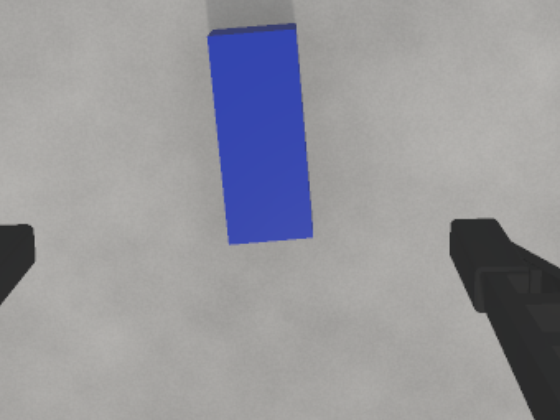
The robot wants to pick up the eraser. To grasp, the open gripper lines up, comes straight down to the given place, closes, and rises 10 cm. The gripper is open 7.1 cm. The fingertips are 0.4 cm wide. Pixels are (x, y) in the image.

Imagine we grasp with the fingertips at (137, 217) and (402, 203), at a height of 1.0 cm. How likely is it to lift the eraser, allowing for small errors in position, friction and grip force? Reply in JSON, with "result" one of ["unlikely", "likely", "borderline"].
{"result": "borderline"}
